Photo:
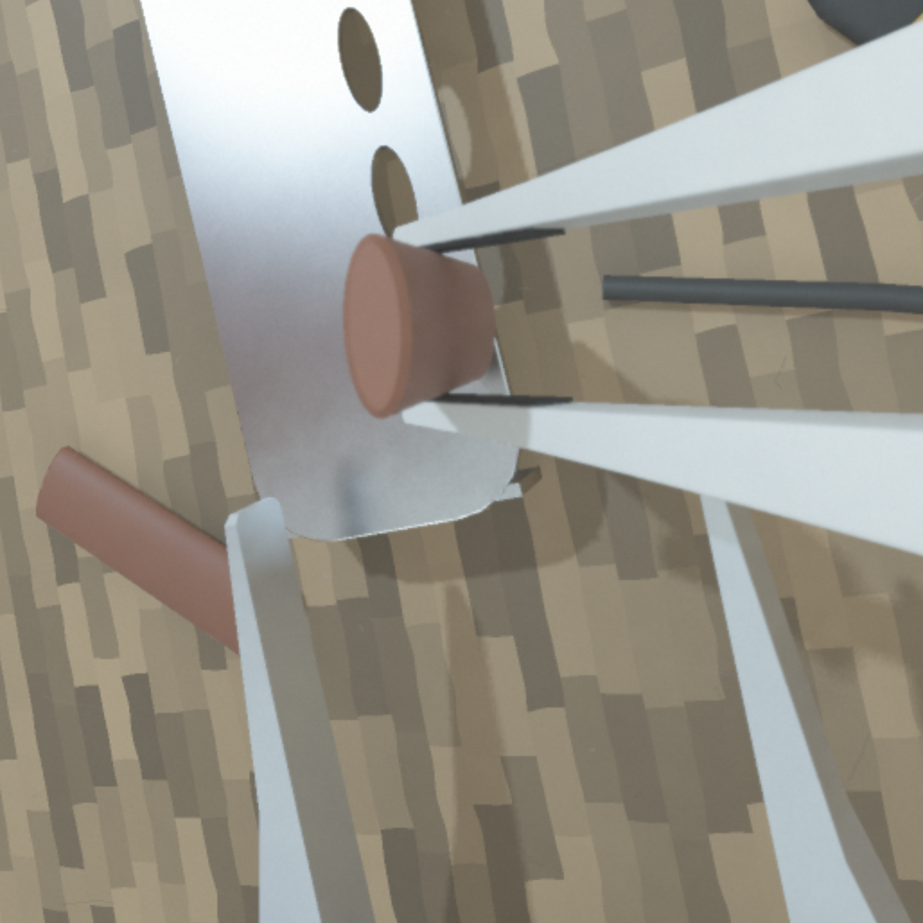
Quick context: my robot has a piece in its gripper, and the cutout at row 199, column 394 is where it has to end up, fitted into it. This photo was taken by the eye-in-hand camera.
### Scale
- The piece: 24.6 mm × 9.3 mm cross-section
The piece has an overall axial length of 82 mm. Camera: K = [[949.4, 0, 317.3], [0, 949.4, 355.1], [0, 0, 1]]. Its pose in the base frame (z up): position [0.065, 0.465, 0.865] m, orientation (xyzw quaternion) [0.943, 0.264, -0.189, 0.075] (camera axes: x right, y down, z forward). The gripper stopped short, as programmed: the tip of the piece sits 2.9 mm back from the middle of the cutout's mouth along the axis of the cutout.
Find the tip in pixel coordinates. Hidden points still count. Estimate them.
(474, 322)
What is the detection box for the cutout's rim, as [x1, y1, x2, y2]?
[370, 145, 418, 252]
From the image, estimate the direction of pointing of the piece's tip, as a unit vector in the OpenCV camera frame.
[0.31, -0.04, 0.95]
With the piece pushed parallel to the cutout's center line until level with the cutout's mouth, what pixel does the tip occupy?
(477, 321)
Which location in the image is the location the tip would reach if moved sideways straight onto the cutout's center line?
(390, 197)
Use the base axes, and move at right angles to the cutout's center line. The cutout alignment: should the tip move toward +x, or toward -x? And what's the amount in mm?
30.2 mm -x
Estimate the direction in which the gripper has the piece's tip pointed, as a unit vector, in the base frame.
[-0.07, -0.05, -1.00]
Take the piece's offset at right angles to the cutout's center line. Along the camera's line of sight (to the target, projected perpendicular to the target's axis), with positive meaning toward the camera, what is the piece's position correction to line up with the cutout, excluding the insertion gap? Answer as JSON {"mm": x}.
{"mm": -23.9}
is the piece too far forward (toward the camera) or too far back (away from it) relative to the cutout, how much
too far forward, 23.9 mm
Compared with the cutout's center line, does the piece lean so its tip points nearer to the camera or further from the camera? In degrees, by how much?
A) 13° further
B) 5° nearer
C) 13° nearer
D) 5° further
D
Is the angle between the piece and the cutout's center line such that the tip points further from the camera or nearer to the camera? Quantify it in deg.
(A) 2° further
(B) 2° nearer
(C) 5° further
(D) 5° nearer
C
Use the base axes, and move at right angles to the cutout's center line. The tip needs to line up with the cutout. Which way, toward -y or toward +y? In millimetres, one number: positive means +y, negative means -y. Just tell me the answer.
13.7
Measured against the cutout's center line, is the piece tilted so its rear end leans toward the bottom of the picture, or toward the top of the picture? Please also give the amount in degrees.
1° up
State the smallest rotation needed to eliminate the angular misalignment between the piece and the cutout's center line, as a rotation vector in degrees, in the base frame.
[3, -4, 0]
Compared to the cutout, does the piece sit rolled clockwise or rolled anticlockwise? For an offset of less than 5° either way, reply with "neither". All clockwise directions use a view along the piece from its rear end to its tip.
Clockwise
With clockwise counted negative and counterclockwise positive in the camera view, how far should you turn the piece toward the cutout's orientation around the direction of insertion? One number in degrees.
+11°
